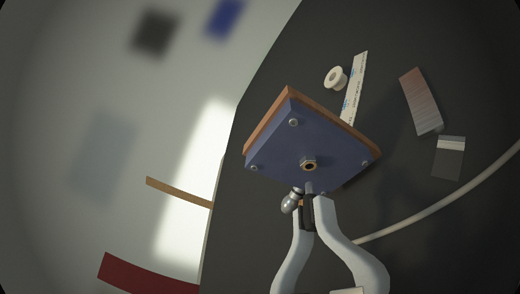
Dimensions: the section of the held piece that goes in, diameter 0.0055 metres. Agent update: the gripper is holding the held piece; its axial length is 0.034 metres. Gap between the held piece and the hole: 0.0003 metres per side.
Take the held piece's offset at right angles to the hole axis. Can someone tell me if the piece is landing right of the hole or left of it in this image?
It's landing left of it.

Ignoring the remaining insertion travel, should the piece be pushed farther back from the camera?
No.

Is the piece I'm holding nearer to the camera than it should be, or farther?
It's farther than it should be.

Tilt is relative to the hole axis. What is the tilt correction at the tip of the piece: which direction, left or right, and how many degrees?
Left, 3°

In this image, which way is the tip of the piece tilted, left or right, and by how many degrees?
Right, 3 degrees
